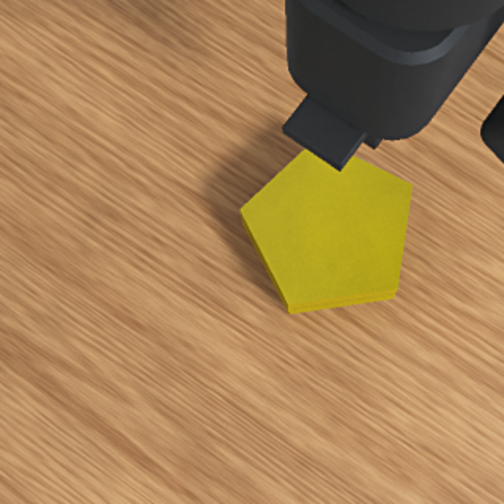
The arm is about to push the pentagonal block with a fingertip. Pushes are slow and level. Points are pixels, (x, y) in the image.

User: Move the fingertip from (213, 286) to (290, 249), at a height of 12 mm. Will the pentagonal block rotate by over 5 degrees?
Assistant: No.
